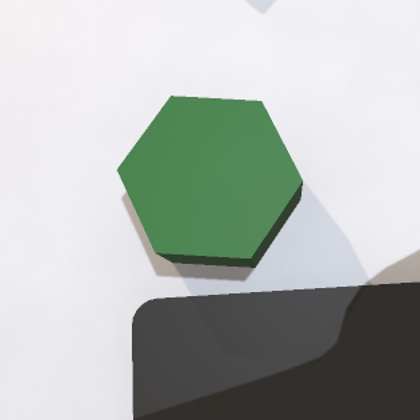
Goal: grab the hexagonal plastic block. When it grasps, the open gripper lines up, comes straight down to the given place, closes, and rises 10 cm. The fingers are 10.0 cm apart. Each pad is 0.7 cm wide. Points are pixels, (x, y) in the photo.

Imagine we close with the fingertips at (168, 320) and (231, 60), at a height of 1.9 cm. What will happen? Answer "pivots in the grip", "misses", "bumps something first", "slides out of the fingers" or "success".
success
